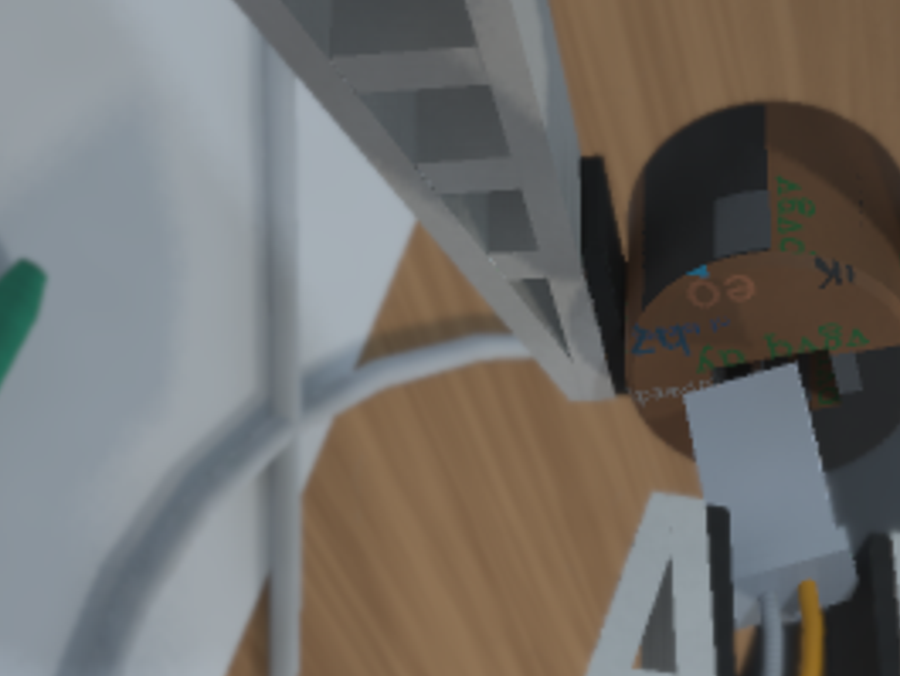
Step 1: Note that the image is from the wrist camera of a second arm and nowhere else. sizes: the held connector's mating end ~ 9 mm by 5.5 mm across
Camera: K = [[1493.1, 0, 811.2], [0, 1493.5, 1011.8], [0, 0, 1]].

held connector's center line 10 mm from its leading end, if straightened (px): [748, 504]

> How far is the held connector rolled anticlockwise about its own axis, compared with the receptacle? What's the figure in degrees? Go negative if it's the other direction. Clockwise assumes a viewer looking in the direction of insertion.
0
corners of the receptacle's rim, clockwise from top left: [707, 368], [828, 348], [842, 404], [726, 424]

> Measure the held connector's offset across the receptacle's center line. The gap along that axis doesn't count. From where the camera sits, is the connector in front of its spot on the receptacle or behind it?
in front

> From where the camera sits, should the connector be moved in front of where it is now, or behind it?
behind
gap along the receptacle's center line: 2.8 mm

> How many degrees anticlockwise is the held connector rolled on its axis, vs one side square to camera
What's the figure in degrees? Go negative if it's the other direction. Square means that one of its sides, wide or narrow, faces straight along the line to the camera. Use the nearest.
4

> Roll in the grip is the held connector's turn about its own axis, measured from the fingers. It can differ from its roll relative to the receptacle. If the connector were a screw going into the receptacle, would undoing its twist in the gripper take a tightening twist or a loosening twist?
It would take a tightening twist of 30 degrees.

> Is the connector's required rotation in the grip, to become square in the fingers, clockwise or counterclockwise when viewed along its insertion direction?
Clockwise
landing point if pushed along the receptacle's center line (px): [746, 372]
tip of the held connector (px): [746, 400]

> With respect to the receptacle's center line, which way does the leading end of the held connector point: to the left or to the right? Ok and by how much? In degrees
left, 9°

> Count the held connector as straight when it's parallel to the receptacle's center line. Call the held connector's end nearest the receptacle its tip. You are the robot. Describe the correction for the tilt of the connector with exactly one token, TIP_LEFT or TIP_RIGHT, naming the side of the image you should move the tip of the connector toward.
TIP_RIGHT
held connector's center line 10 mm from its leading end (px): [768, 501]
